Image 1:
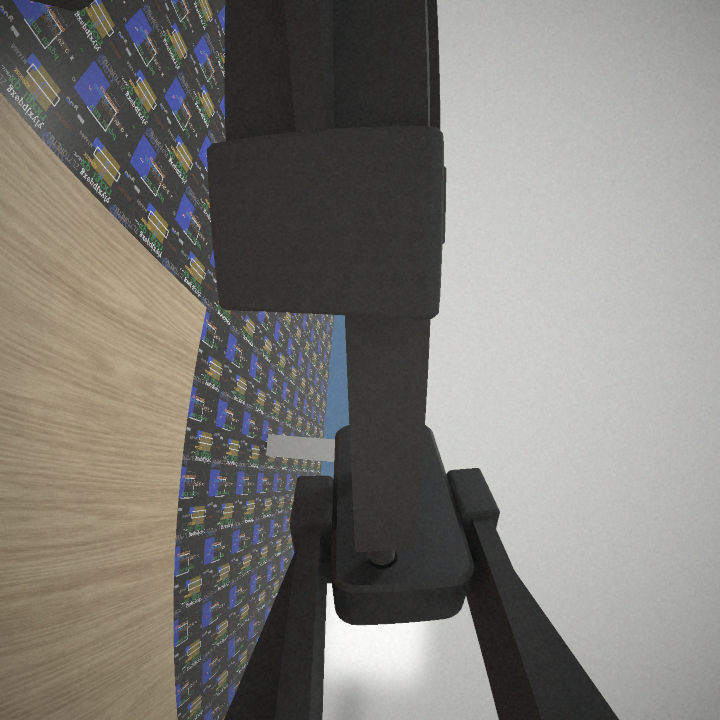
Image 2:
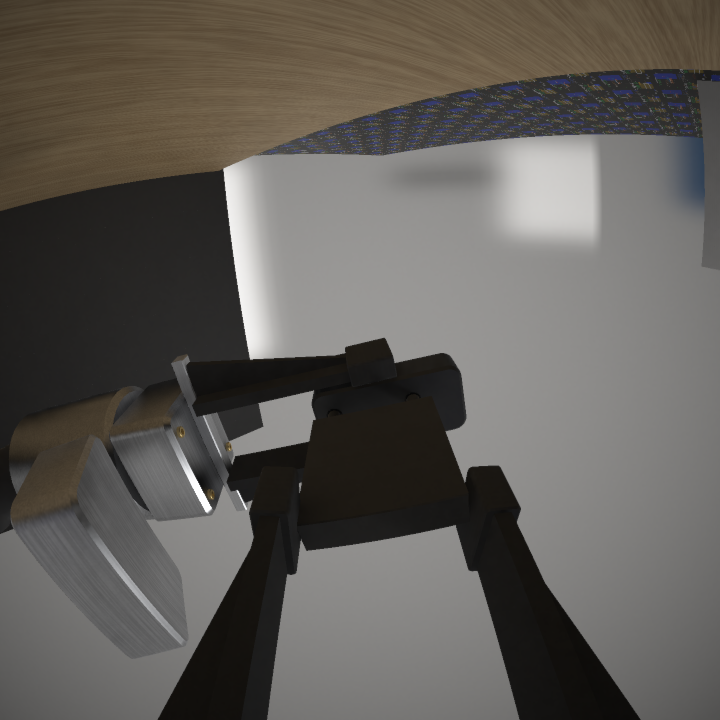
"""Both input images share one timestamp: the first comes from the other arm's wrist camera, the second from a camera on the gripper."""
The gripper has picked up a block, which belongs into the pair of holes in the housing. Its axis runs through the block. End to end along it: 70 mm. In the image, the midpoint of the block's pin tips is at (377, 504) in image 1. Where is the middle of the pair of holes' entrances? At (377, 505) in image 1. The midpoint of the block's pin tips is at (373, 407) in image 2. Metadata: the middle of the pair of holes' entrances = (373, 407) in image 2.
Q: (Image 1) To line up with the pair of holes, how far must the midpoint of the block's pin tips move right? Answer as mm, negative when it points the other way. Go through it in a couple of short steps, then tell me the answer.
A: Tip at (377, 504), pair of holes at (377, 505)
Gap along the axis ≈ 0.2 mm
Pushed straight in, it lands at (377, 505)
Its miss has a component of 0.1 px left
Scale that way ≈ 4.02 px/mm
Offset = 0.1 / 4.02 = 0.0 mm
Answer: 0.0

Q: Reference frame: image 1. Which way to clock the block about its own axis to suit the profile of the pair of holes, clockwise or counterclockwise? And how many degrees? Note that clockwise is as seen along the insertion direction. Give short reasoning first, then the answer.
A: Across its tip, its midline runs from (366, 505) to (387, 504)
Matched to the pair of holes, that would run from (366, 505) to (387, 504)
So it's rolled about 0°
Answer: 0°

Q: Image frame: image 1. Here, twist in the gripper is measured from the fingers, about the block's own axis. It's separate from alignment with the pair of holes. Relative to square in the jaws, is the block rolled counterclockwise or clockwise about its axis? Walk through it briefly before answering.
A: Across its tip, its midline runs from (366, 505) to (387, 504)
Square in the fingers, that would run from (366, 503) to (387, 505)
So it's rolled about 14° counterclockwise
Answer: Counterclockwise
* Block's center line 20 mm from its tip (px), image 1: (377, 440)
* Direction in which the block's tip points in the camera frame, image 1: [0.03, 0.92, 0.39]
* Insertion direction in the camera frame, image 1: [0.02, 0.92, 0.39]
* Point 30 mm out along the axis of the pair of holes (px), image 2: (377, 447)
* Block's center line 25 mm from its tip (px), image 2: (376, 439)
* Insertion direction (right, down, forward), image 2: [-0.01, -0.35, 0.94]
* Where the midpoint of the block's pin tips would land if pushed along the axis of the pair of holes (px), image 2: (373, 407)

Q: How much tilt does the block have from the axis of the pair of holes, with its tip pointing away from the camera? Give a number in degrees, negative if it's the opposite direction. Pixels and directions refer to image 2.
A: 0
